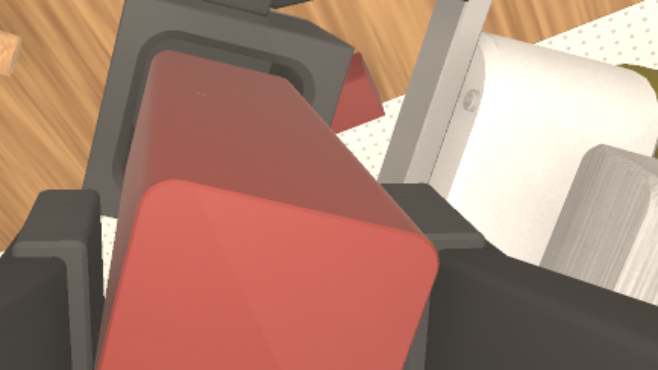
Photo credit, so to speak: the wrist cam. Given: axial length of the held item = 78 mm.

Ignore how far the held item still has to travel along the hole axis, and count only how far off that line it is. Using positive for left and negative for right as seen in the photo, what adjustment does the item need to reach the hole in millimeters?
-1 mm
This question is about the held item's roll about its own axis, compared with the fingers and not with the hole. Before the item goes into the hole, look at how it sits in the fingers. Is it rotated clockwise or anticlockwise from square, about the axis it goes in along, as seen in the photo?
It's rotated clockwise from square.
